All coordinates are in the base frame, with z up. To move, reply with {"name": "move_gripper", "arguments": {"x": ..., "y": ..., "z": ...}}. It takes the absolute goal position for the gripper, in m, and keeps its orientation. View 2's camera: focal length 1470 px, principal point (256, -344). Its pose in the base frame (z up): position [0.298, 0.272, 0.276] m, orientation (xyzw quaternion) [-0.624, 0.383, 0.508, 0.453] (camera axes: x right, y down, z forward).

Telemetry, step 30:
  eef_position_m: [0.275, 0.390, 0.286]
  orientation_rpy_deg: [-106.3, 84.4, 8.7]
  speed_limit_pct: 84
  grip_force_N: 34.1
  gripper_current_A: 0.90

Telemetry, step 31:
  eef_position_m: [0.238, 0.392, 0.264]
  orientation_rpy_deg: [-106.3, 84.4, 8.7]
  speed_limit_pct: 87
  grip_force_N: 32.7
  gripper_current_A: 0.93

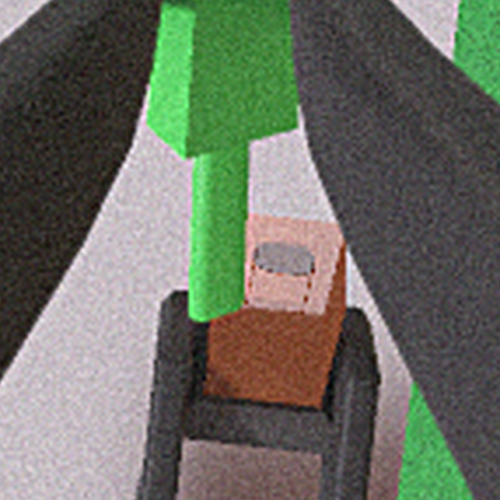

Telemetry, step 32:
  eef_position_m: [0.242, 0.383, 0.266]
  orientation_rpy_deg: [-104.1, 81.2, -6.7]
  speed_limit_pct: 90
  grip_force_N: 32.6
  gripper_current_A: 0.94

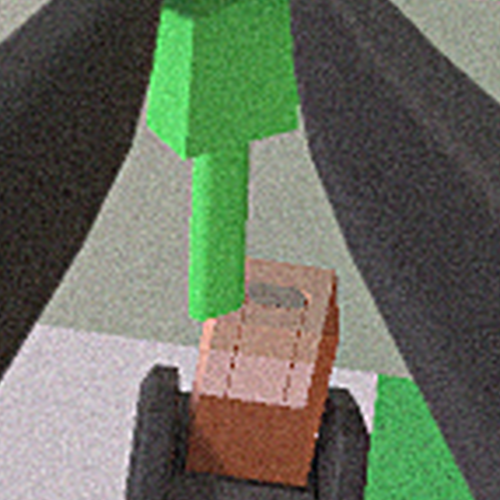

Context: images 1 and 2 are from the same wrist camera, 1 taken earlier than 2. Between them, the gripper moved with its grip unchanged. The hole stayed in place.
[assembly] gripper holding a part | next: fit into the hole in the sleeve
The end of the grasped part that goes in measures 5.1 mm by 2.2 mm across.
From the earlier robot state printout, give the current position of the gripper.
[0.242, 0.383, 0.266]
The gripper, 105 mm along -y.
{"name": "move_gripper", "arguments": {"x": 0.242, "y": 0.278, "z": 0.266}}
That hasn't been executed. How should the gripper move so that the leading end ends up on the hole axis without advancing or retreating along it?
{"name": "move_gripper", "arguments": {"x": 0.242, "y": 0.391, "z": 0.260}}
